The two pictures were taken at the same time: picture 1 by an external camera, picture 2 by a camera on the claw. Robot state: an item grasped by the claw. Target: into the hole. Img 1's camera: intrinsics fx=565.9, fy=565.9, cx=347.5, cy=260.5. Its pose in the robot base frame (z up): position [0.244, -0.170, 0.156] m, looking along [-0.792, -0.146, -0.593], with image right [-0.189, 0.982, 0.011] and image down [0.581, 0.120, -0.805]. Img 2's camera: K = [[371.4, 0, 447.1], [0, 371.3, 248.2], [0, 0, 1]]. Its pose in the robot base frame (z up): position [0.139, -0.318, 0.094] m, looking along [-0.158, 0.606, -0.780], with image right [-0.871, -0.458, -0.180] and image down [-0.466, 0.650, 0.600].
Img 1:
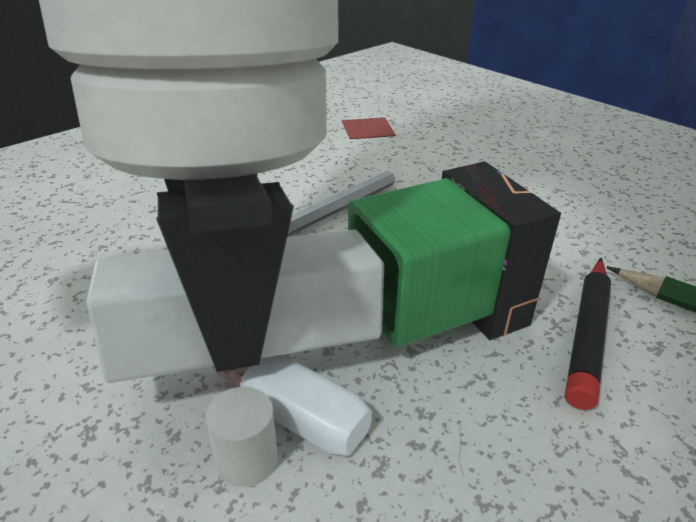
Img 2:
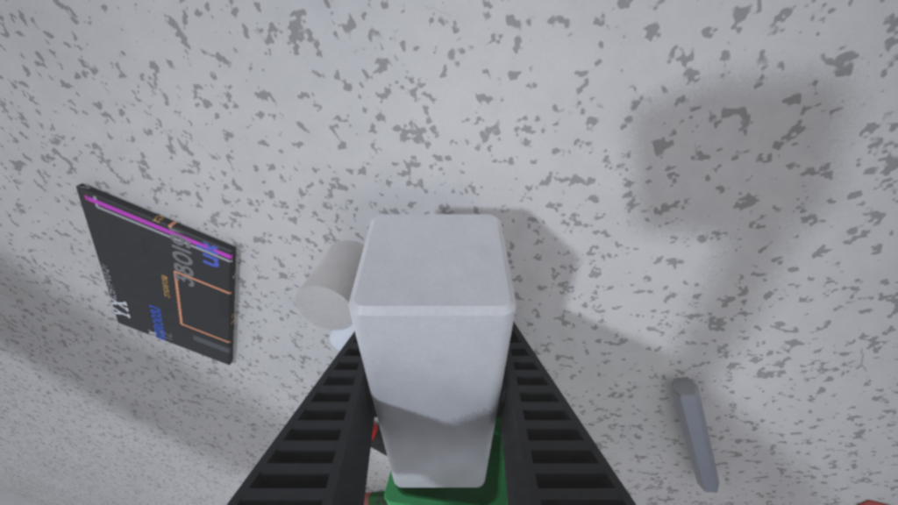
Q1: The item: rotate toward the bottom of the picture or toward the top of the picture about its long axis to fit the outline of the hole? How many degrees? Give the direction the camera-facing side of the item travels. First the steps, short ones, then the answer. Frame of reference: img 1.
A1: Across its tip, its midline runs from (368, 315) to (370, 245)
Matched to the hole, that would run from (366, 312) to (372, 249)
So it's rolled about 10° toward the top of the picture
=> Down, 10°
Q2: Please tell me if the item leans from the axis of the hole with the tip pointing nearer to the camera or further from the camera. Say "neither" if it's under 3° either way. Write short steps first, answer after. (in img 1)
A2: If it were straight, the item would be seen about 68° from end-on
It's seen about 73° from end-on
Its back end leans 73 - 68 = 5° further from the camera, so its tip points nearer to the camera
=> Nearer
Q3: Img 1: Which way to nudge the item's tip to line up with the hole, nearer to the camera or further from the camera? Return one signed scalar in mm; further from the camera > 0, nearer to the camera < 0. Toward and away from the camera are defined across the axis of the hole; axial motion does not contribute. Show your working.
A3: Img 1: tip at (369, 282), hole at (371, 273)
Img 2: tip at (439, 440), hole at (452, 445)
Let g be the gap along the axis, d the offset away from img 1's camera, and s the offset downward in img 1
s ≈ 2.6 mm
In img 1 it looks 1.6 mm out along the axis: 0.92 g + 0.39 d = 1.6
In img 2 it looks -3.9 mm across the axis (right is positive): 0.96 d - 0.27 s = -3.9
Solving: g = 3.2 mm, d = -3.3 mm
=> 3.3
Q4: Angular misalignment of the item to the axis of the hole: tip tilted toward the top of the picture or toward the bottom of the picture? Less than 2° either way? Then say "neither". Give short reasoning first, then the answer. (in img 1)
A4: Tip at (369, 282)
50 mm back along its center line: (225, 302)
If it were straight, that would be at (231, 322)
The difference has a component of 21.5 px toward the top of the picture
At about 3.07 px/mm, that's 21.5 / 3.07 = 7.0 mm
Its back end leans asin(7.0 / 50) = 8° that way, so its tip points toward the bottom of the picture
=> Down
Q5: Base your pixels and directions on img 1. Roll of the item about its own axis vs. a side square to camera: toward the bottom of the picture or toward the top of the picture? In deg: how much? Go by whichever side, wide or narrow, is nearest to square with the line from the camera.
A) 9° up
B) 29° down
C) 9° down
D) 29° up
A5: B
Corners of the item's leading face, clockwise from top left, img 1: (357, 230), (384, 262), (381, 336), (357, 297)
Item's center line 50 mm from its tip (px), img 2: (437, 361)
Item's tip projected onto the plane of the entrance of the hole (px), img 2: (441, 444)
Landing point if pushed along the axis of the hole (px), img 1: (377, 279)
